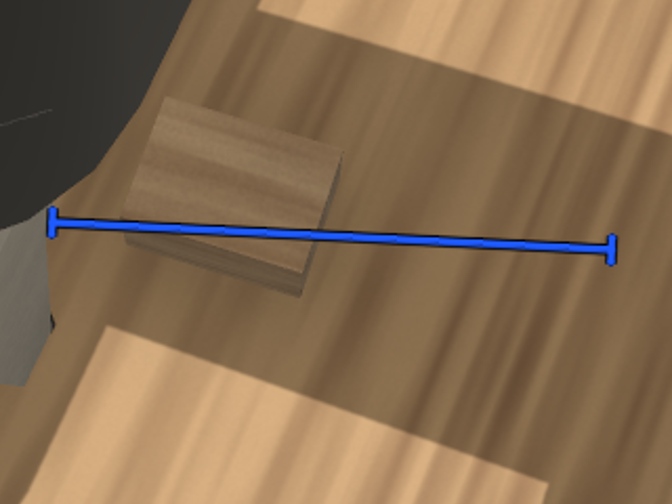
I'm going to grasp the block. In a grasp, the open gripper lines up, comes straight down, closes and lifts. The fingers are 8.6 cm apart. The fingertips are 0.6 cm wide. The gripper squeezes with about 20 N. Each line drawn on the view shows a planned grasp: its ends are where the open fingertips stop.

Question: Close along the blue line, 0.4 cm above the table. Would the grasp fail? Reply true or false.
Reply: false
